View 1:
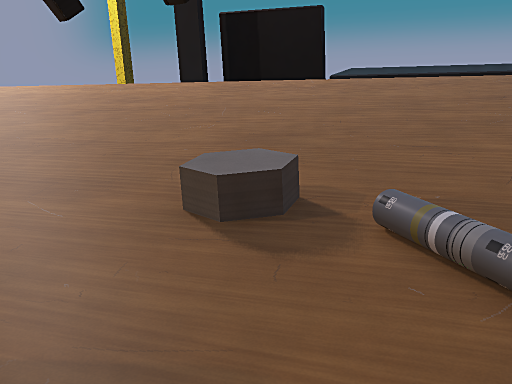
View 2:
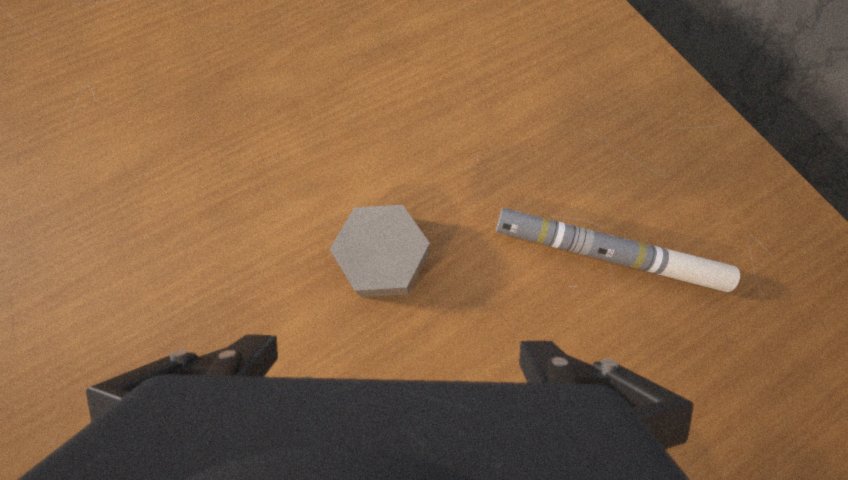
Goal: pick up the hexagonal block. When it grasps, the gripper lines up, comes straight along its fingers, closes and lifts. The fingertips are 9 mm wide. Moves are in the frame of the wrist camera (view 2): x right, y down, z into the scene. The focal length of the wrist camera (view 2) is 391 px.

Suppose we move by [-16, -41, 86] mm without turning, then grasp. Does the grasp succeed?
No.

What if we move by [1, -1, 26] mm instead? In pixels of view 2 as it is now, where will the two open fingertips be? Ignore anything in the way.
[302, 328] and [505, 332]

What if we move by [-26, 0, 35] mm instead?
[249, 325] and [442, 329]

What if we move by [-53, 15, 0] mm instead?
[130, 388] and [371, 394]

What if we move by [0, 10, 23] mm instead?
[298, 356] and [506, 360]

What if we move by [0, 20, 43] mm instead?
[312, 363] and [496, 367]

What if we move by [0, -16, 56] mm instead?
[319, 284] and [492, 288]
